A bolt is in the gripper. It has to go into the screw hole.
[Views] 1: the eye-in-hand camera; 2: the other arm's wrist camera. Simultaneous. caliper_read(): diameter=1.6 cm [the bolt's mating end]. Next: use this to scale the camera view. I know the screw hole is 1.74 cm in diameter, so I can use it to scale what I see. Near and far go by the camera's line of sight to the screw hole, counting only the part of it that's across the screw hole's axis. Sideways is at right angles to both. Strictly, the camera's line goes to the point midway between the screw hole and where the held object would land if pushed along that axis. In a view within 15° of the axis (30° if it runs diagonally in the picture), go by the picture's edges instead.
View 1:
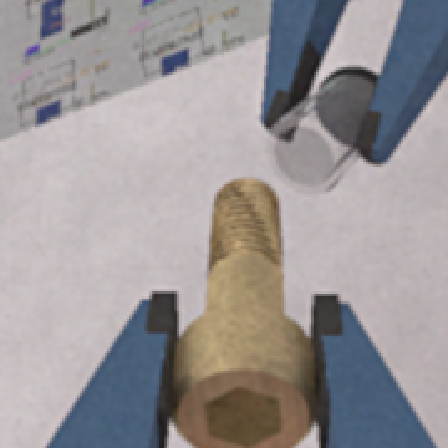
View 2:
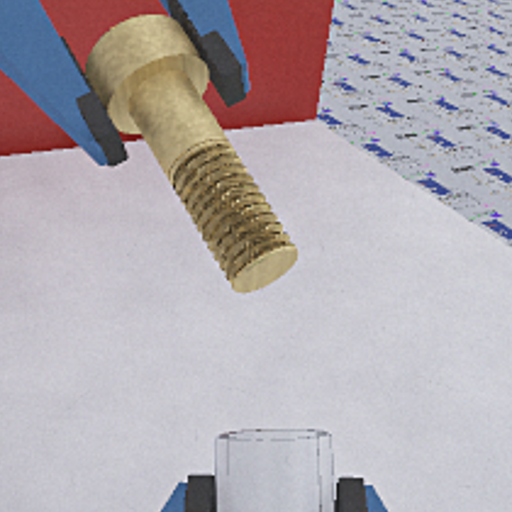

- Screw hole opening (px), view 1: (303, 156)
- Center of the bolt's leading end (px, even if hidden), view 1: (246, 204)
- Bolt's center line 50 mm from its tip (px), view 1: (244, 362)
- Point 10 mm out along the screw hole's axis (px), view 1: (286, 171)
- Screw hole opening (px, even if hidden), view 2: (273, 435)
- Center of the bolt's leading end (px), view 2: (267, 272)
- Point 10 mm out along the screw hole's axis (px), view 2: (271, 383)
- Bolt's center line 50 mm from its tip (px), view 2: (156, 91)
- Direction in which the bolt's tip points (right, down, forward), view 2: [0.49, 0.81, -0.32]
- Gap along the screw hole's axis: 32.3 mm
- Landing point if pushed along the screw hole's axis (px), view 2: (271, 434)
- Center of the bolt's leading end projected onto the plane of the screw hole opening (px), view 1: (304, 151)
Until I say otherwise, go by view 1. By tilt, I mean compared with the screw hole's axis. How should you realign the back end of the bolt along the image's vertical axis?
Tilt it up
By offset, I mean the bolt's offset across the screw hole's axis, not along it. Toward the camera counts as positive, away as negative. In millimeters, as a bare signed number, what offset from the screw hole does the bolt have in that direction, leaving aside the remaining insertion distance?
1.6
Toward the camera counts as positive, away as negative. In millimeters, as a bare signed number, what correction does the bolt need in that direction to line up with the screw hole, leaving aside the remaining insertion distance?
-1.6
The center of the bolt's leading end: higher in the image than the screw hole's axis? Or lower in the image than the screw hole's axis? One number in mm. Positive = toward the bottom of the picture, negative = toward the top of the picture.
-0.8
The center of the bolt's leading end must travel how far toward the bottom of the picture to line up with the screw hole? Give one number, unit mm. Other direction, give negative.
0.8
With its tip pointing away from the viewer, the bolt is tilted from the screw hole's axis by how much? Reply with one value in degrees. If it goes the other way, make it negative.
16
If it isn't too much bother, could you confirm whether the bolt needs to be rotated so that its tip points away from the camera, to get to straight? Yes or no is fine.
No
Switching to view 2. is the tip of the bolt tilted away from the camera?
no
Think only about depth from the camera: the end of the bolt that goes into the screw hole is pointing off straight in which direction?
Toward the camera
